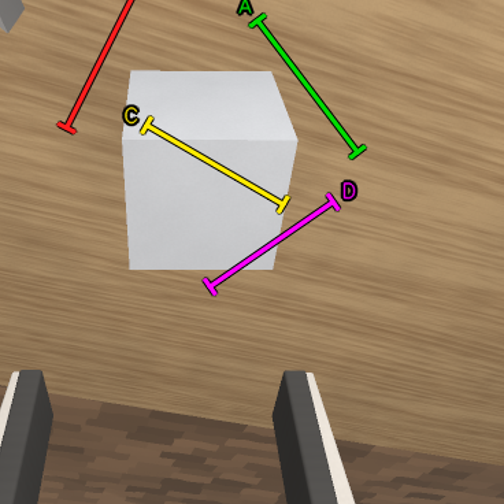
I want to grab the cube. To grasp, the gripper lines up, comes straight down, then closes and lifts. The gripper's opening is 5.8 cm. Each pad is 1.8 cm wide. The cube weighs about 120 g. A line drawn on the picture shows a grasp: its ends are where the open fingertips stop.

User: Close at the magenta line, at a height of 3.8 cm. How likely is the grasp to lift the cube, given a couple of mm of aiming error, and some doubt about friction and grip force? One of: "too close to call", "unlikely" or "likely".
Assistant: unlikely
